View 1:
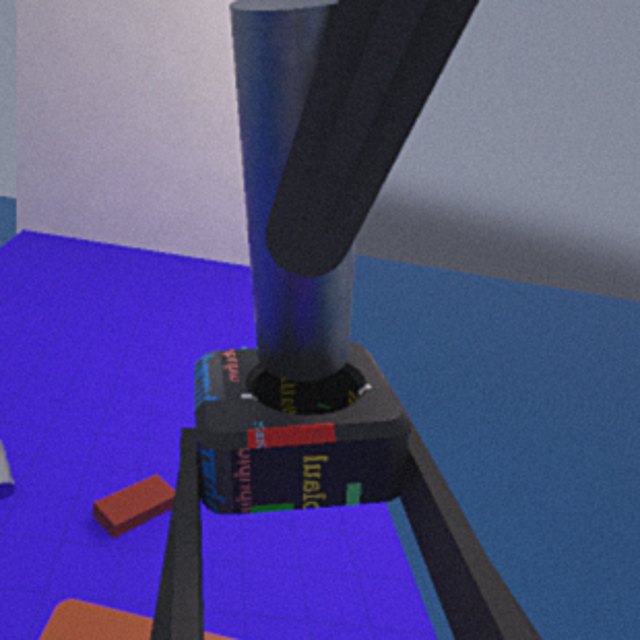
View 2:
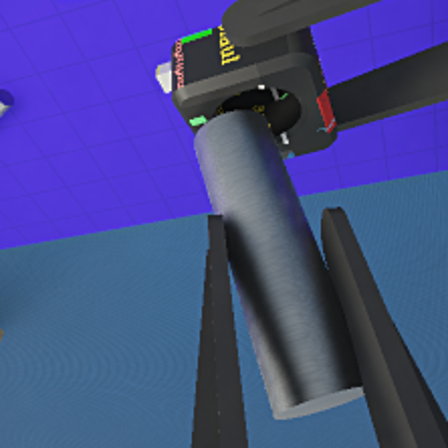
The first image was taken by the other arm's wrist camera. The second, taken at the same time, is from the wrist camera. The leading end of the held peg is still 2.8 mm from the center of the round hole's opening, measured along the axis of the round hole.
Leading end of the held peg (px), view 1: (302, 350)
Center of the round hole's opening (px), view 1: (305, 381)
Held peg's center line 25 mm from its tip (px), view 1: (301, 231)
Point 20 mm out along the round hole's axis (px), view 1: (307, 278)
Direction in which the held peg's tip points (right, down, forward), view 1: [0.10, 0.77, 0.63]
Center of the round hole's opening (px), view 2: (259, 119)
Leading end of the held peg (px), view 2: (231, 135)
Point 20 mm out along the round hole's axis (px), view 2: (270, 197)
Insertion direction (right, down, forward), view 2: [-0.05, -0.83, 0.55]
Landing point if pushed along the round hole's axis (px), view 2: (230, 125)
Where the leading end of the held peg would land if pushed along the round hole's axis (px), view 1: (302, 362)

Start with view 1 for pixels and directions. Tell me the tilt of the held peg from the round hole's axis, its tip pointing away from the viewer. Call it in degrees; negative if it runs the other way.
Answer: 11.0

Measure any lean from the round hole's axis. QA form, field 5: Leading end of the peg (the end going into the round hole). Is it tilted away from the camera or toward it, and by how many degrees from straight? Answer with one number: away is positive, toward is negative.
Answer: 11.0°

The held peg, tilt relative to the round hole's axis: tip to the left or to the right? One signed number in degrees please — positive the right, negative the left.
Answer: 1.3

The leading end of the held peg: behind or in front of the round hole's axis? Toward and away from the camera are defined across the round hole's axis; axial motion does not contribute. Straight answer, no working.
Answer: Behind

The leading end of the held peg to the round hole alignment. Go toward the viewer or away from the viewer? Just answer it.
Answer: Toward
